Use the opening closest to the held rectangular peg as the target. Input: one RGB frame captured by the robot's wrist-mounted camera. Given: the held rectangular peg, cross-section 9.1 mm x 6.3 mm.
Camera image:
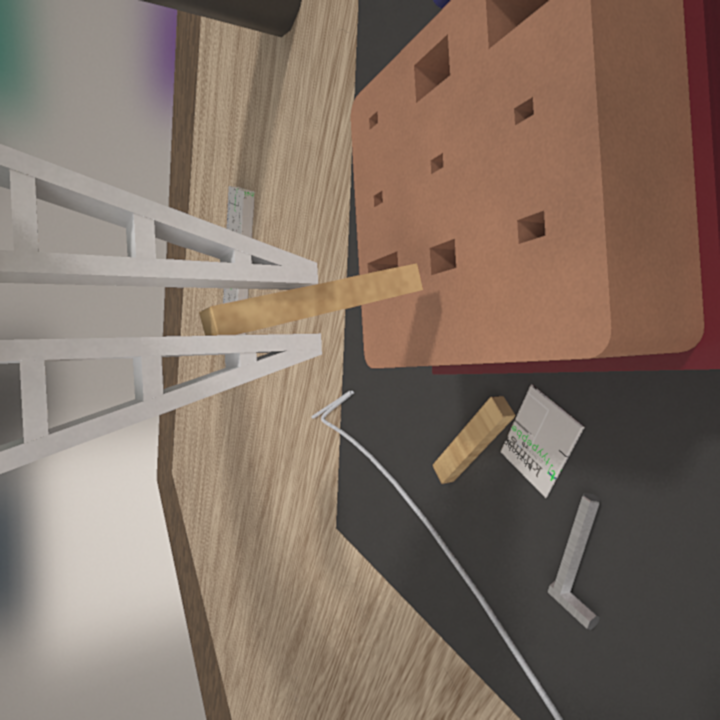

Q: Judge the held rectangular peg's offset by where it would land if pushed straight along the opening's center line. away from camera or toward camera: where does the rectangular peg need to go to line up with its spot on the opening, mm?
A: toward camera, 1.2 mm

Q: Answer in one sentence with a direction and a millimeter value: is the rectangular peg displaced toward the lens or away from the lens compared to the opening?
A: It is displaced 1.2 mm away from the lens.

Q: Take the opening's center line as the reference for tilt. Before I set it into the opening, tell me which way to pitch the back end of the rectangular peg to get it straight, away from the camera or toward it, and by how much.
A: Away from the camera by 4.2°

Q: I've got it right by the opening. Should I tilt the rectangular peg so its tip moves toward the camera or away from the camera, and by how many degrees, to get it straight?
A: Tip toward the camera, 4.2°

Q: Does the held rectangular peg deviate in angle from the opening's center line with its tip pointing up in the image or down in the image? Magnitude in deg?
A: Up, 11.5 degrees

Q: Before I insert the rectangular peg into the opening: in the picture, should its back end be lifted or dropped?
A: Lifted

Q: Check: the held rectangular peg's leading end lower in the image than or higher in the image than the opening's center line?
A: Lower

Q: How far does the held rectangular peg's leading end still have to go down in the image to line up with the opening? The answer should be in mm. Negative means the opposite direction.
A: -5.7
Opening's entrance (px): (442, 257)
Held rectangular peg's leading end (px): (409, 279)
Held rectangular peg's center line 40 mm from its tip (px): (254, 314)
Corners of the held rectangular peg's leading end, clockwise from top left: (395, 270), (417, 263), (423, 289), (401, 295)
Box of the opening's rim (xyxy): [429, 238, 456, 275]
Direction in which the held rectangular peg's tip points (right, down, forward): [0.83, -0.25, 0.50]
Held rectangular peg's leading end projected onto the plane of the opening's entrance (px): (437, 280)
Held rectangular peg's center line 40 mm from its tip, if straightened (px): (246, 274)
